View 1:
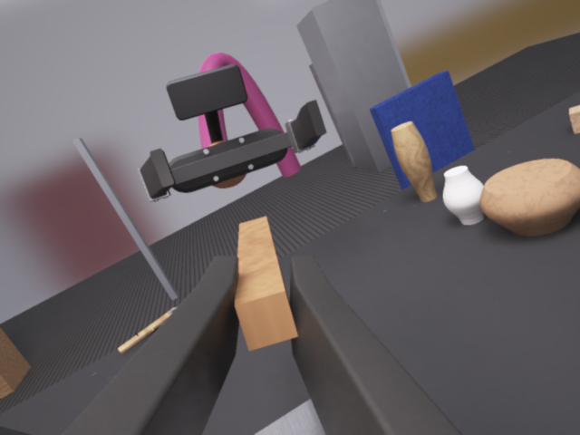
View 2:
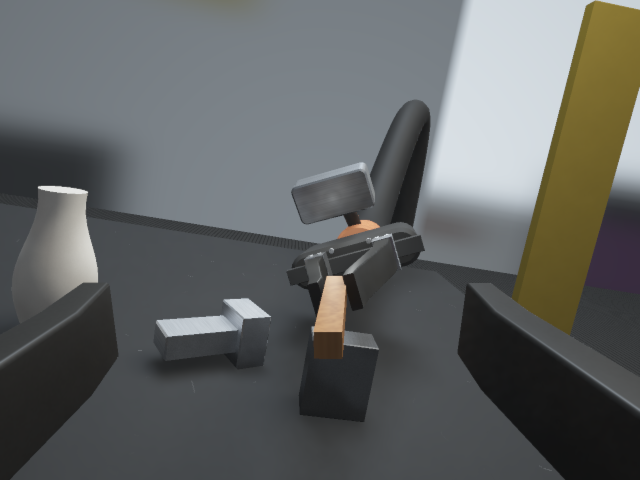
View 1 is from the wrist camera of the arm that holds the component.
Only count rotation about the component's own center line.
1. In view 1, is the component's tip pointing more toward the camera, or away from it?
away
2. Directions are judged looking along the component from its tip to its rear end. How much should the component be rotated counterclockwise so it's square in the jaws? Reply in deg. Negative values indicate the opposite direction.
15.8
